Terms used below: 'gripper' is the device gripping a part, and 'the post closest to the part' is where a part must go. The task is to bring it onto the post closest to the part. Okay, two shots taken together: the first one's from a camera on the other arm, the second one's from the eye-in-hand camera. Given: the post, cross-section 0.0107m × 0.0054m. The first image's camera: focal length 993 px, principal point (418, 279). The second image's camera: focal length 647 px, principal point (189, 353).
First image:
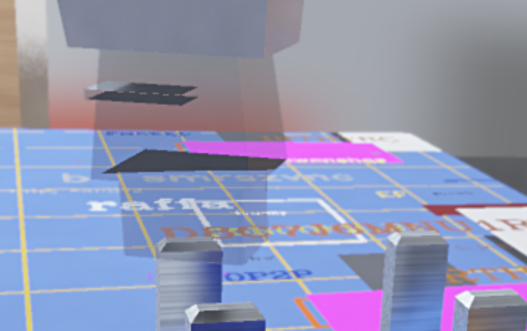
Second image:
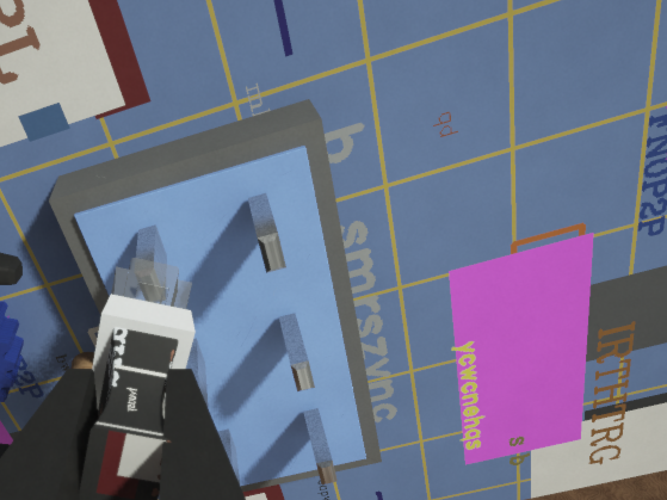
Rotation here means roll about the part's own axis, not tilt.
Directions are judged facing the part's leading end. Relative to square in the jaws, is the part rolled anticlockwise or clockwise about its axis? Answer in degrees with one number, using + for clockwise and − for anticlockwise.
-13

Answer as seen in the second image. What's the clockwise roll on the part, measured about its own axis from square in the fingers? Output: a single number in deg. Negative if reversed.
13
